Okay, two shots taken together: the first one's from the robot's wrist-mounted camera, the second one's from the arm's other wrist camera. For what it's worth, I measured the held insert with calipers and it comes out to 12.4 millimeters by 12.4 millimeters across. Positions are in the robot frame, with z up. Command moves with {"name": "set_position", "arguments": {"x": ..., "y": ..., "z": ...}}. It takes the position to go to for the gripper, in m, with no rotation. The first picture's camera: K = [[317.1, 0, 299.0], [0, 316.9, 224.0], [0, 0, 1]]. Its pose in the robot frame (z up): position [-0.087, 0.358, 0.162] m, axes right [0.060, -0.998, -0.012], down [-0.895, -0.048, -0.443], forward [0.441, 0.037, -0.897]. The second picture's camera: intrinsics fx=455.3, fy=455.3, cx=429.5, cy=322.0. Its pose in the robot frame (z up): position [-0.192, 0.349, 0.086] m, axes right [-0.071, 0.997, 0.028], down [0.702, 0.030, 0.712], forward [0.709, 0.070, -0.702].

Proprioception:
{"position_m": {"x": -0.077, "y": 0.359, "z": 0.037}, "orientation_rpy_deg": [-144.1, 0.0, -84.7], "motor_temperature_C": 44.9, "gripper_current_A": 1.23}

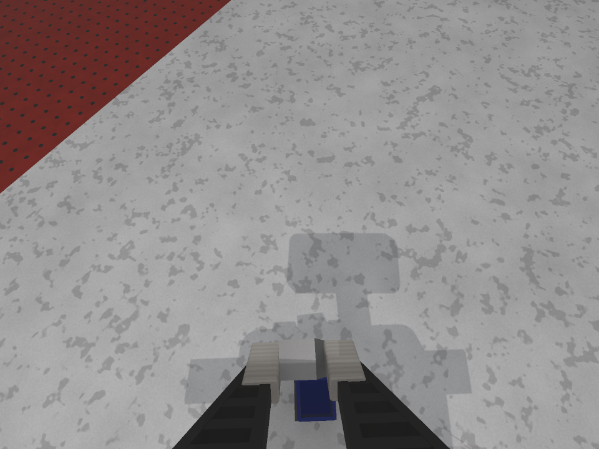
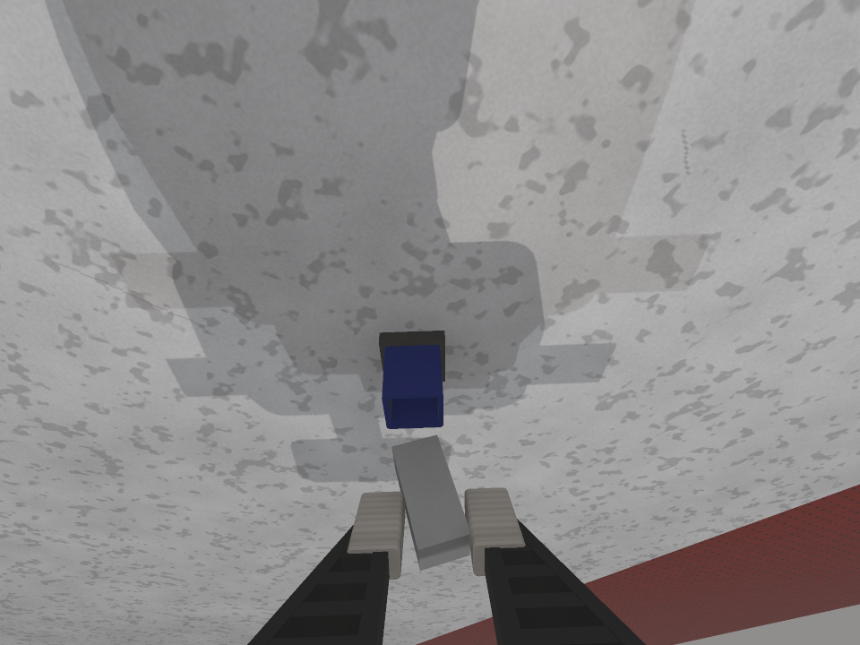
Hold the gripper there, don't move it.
{"name": "set_position", "arguments": {"x": -0.077, "y": 0.359, "z": 0.037}}
